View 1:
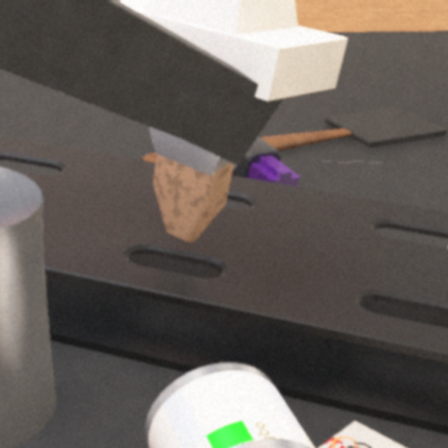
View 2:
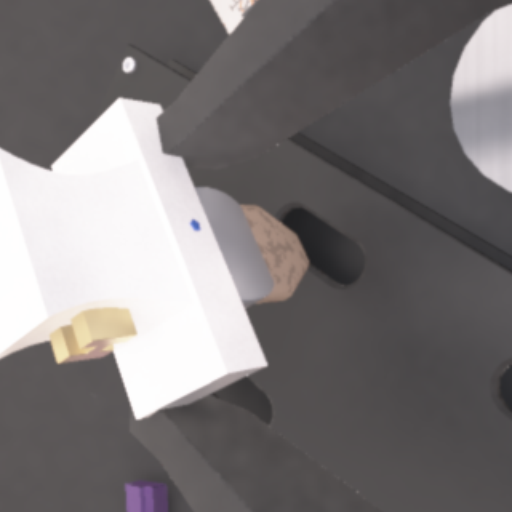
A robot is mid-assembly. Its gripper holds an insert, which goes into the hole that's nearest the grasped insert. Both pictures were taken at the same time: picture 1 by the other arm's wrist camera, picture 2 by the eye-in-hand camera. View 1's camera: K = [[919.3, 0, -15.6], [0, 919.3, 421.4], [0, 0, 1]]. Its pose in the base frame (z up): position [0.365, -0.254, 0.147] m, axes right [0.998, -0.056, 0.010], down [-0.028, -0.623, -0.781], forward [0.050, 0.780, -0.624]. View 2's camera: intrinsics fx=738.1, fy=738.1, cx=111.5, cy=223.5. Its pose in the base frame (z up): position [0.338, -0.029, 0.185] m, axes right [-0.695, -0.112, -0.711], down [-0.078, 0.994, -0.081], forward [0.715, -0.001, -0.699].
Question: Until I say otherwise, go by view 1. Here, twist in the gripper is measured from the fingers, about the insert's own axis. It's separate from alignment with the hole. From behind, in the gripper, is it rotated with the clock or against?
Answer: against
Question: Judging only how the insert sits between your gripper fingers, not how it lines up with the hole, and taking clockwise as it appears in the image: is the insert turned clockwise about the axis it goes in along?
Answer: No
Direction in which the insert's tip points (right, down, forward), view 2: [0.75, 0.01, 0.67]
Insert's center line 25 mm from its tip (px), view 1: [196, 144]
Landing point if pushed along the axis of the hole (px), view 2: [311, 253]
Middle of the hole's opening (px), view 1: [175, 260]
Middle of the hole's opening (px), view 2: [316, 244]
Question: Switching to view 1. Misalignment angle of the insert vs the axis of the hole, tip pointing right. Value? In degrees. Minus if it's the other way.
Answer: -1
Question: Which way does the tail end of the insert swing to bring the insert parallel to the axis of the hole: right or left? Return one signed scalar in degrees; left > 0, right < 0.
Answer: 1
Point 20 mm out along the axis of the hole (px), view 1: [185, 193]
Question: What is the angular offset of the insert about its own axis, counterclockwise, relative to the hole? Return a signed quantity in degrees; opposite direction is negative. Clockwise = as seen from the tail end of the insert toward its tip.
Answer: -31
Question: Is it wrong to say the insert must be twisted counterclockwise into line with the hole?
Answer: No
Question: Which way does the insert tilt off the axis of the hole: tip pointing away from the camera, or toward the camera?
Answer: Toward
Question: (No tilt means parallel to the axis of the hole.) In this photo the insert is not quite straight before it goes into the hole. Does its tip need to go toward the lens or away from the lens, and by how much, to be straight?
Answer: Away from the lens, 5°
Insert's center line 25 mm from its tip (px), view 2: [230, 253]
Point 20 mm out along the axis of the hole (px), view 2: [270, 239]
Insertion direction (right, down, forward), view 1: [-0.01, 0.78, 0.62]
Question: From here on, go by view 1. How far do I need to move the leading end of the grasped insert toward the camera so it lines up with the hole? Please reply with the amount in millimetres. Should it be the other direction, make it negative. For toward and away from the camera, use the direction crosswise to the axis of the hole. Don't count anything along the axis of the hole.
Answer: 2.4
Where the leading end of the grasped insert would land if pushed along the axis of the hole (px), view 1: [177, 256]
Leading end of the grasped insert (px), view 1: [180, 235]
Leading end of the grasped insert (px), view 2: [297, 251]
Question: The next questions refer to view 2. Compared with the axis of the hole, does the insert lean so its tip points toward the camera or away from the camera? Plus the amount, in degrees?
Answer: 2 deg toward
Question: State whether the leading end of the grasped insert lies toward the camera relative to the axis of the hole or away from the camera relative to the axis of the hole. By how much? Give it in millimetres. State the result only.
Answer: 1.1 mm away
